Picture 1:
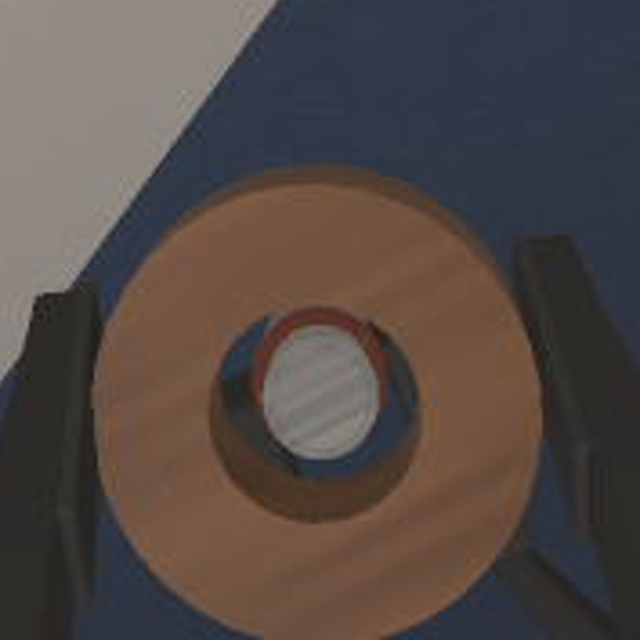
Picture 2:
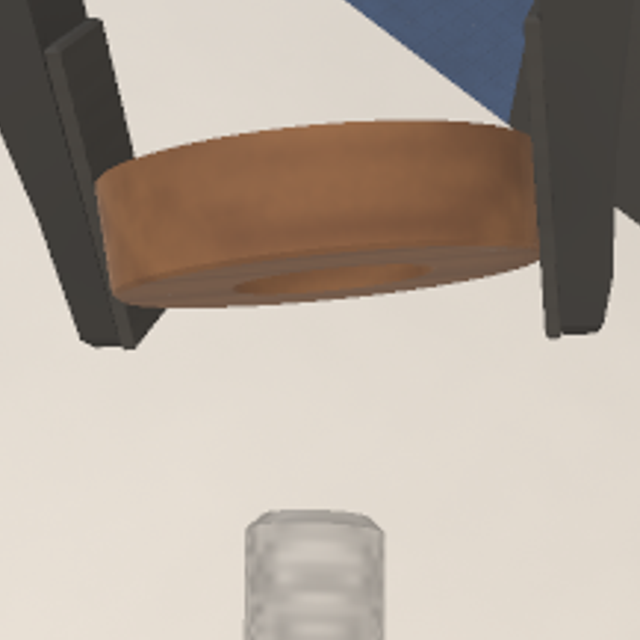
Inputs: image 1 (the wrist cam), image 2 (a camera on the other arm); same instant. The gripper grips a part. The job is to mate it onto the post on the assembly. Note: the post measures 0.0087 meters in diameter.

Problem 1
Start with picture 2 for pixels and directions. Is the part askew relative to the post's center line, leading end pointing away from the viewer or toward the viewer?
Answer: away
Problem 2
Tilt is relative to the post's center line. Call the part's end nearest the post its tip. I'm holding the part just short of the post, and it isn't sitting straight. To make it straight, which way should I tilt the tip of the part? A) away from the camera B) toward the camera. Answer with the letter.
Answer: B
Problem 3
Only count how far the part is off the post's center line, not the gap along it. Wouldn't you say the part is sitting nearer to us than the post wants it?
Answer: No
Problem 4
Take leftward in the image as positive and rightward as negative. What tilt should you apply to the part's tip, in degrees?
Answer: 8°
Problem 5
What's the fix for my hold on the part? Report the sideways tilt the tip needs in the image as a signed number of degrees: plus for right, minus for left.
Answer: -8°
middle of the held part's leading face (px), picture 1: x=320, y=377
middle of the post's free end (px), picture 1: x=320, y=398
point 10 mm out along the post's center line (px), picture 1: x=321, y=413
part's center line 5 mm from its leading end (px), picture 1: x=316, y=404
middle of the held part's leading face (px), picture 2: x=332, y=279
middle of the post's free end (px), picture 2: x=315, y=517
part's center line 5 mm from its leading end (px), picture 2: x=322, y=197
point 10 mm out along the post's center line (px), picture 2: x=317, y=356
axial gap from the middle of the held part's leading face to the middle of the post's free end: 15.6 mm
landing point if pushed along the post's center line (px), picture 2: x=330, y=524
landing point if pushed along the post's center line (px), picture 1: x=318, y=358
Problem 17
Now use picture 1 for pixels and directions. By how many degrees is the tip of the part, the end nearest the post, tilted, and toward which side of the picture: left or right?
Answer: 3° to the right
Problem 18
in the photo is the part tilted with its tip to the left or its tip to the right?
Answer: right
